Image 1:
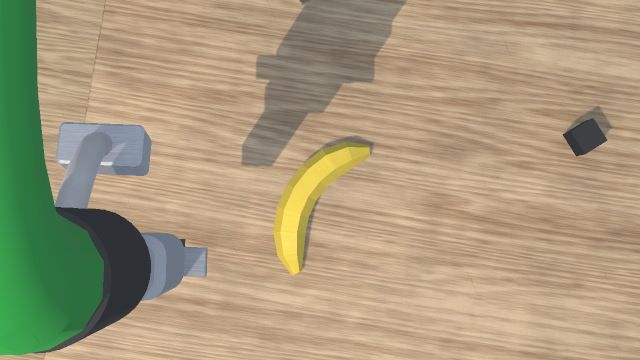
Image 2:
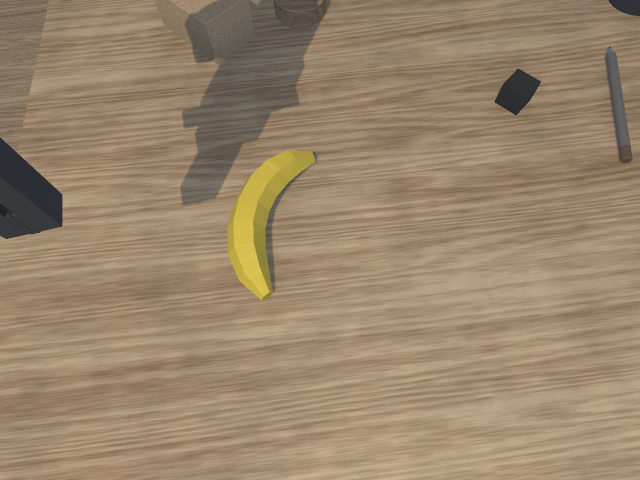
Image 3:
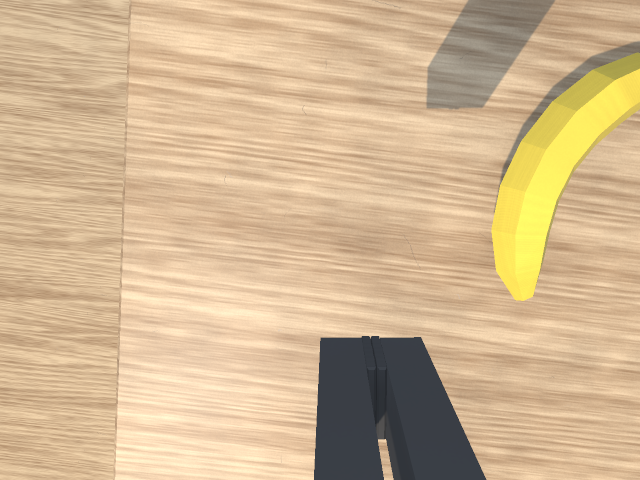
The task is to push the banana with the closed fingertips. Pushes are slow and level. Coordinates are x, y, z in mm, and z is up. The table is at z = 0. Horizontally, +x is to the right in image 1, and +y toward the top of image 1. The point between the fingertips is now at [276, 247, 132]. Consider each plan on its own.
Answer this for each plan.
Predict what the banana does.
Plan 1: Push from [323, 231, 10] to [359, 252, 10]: It slides, and turns counterclockwise by about 15° (seen from above).
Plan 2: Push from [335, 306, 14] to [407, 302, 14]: It slides, and turns clockwise by about 40° (seen from above).
